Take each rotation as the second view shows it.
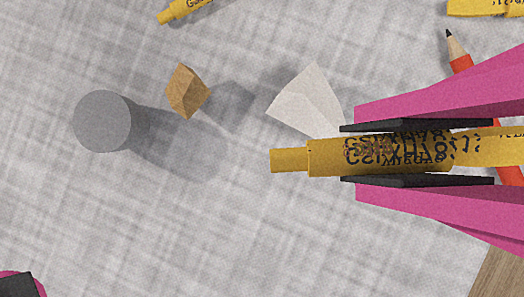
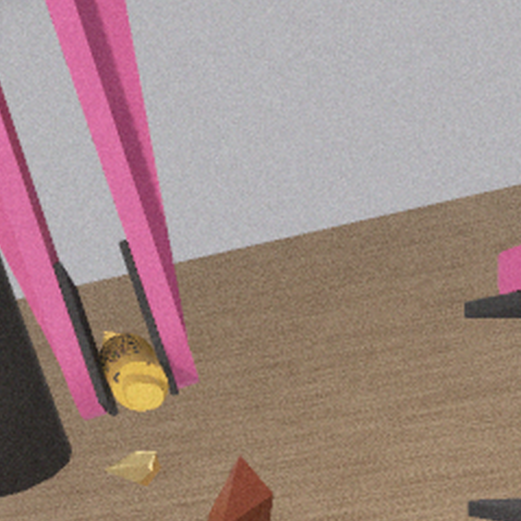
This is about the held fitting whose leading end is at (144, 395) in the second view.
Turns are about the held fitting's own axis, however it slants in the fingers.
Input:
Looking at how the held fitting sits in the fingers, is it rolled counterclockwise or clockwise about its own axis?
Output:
clockwise

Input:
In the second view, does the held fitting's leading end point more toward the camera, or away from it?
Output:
toward
